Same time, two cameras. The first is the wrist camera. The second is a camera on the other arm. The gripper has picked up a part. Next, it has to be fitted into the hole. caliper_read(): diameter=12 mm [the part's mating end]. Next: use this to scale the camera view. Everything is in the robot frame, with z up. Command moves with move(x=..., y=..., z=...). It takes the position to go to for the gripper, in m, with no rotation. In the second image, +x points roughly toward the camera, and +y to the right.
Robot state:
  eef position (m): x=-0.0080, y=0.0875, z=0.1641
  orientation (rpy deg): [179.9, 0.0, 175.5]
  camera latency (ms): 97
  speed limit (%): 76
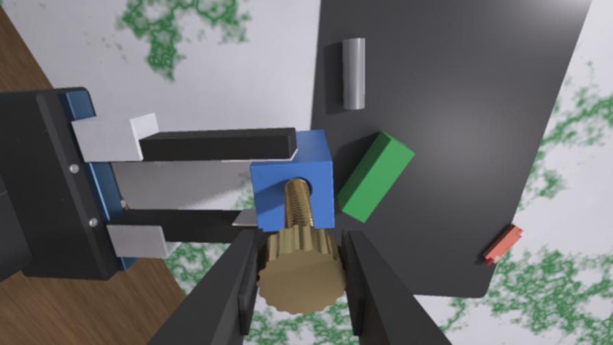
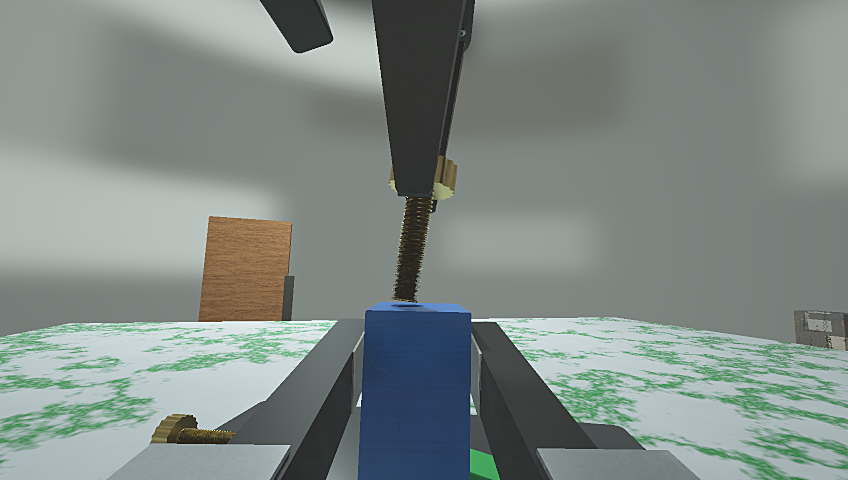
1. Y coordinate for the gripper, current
0.0875
